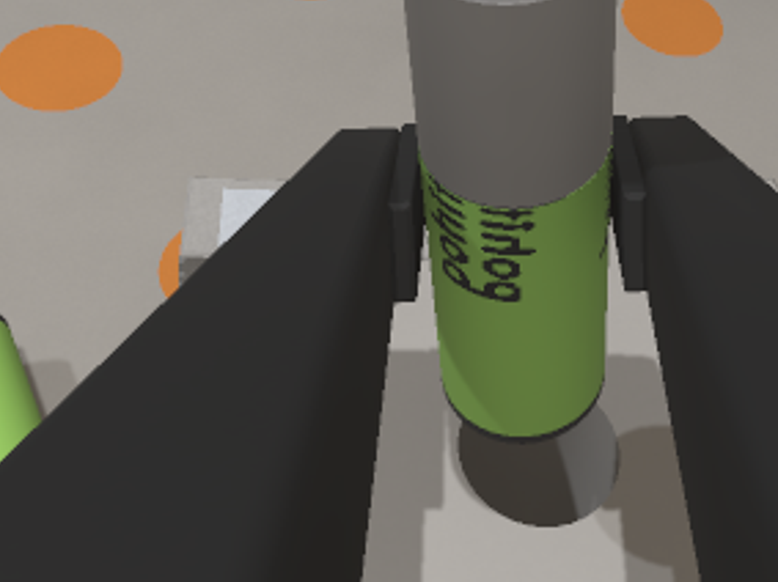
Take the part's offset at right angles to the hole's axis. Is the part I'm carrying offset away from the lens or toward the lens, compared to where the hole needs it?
It's offset toward the lens.
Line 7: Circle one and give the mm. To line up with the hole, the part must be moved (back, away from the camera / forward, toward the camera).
Back, away from the camera, 7.8 mm
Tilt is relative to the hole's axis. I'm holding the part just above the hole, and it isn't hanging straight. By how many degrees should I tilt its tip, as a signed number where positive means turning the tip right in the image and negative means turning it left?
-10.1°
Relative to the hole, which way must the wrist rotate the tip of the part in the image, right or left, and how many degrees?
Left, 10.1 degrees
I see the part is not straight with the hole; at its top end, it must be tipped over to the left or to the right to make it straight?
It must be tipped to the right.
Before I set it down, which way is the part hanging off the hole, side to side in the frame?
Left
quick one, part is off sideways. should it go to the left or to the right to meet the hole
to the right
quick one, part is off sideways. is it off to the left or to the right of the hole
to the left
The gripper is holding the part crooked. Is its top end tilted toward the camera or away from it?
toward
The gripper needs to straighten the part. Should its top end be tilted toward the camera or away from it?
away
